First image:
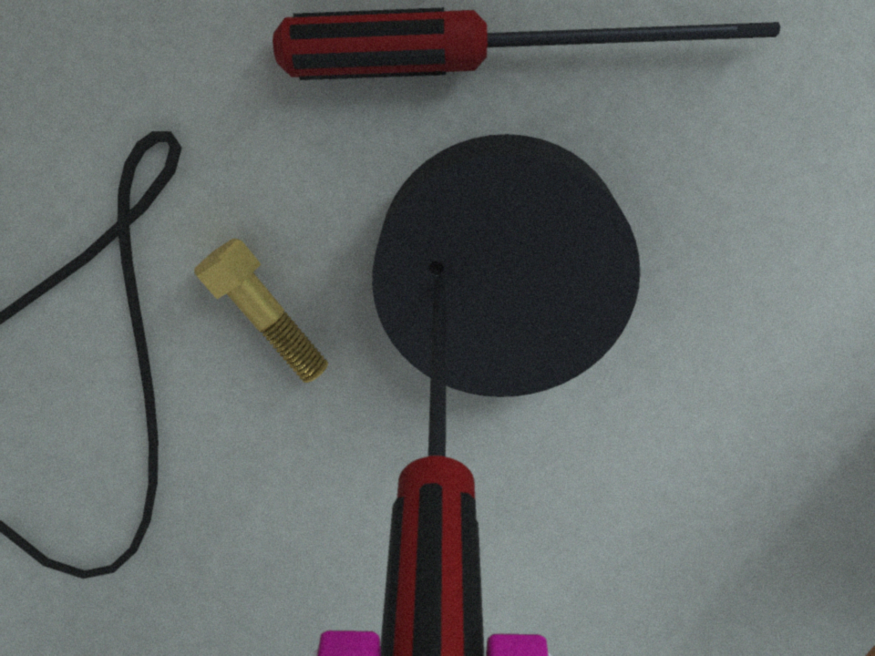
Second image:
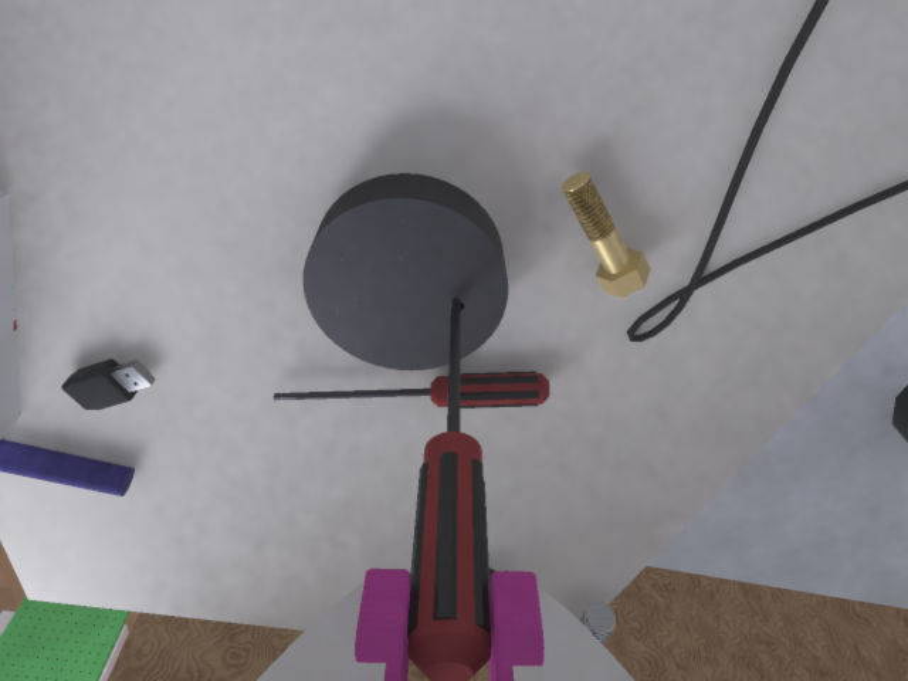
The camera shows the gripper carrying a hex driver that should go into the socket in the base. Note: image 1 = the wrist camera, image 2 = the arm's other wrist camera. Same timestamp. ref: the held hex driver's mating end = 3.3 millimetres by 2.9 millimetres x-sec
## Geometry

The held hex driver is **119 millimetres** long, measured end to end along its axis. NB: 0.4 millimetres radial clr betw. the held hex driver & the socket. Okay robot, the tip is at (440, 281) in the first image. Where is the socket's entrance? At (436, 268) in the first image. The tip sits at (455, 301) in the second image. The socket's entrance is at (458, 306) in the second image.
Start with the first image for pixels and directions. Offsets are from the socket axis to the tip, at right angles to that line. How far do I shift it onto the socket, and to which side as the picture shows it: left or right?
1.3 mm to the left
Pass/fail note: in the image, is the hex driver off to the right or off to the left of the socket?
Off to the right
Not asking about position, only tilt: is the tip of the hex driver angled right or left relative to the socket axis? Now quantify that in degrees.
1 degree left
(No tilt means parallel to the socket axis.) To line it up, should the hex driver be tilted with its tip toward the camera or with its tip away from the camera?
Tilt it 5° with its tip away from the camera.
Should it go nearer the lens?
Yes
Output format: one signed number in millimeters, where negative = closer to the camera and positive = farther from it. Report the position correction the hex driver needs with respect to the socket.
-3.1
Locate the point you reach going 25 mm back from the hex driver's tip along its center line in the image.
(439, 335)
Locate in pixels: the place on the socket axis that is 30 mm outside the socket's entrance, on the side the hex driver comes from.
(432, 323)
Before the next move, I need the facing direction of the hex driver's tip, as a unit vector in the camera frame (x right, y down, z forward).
[0.01, -0.56, 0.83]
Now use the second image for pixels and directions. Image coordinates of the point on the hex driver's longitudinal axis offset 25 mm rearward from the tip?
(455, 341)
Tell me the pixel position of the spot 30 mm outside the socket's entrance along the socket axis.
(459, 362)
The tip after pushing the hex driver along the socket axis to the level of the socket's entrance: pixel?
(455, 299)
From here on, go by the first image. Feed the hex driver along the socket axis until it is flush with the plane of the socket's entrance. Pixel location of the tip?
(440, 279)
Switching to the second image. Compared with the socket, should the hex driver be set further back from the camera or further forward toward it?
Further back
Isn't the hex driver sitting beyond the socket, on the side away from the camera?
No
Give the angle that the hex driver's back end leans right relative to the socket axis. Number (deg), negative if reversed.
-1
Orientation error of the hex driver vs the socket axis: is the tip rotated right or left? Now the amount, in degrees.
1 degree right
